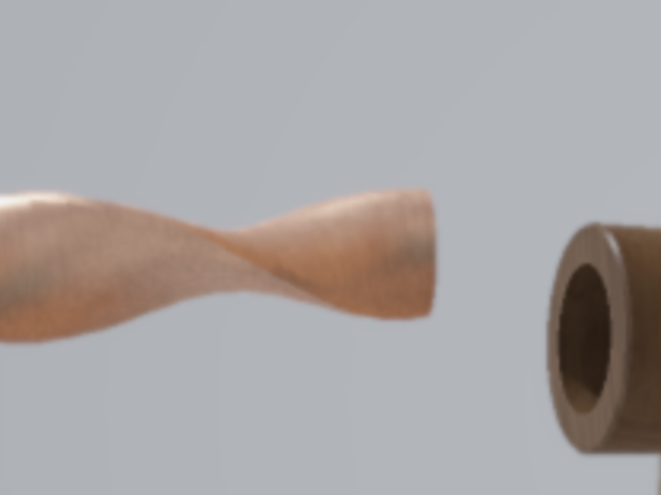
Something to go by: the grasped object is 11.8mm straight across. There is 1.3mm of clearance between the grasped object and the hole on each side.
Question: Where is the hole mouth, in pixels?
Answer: (583, 339)
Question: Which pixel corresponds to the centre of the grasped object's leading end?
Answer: (427, 254)
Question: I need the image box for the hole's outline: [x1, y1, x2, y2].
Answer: [558, 263, 611, 414]
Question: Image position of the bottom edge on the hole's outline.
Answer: (580, 414)
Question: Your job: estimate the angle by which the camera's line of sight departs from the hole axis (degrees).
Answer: 70 degrees
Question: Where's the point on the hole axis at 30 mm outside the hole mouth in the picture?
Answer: (248, 327)
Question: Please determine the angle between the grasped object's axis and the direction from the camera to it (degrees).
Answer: 71 degrees
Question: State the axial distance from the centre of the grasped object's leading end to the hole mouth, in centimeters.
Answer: 1.50 cm
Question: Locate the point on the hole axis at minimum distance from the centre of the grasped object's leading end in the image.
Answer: (425, 333)
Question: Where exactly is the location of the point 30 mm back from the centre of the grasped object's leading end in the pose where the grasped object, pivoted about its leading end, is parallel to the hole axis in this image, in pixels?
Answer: (51, 232)
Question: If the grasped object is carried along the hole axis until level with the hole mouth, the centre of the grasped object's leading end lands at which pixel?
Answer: (585, 263)
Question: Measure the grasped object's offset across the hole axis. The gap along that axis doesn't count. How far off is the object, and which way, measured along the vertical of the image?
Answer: 7.2 mm toward the top
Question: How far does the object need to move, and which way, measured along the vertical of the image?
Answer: 7.2 mm toward the bottom
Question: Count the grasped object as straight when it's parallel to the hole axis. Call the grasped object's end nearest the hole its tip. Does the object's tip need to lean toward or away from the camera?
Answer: It needs to lean toward the camera.
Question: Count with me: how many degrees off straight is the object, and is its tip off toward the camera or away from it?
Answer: 4 degrees, away from the camera.
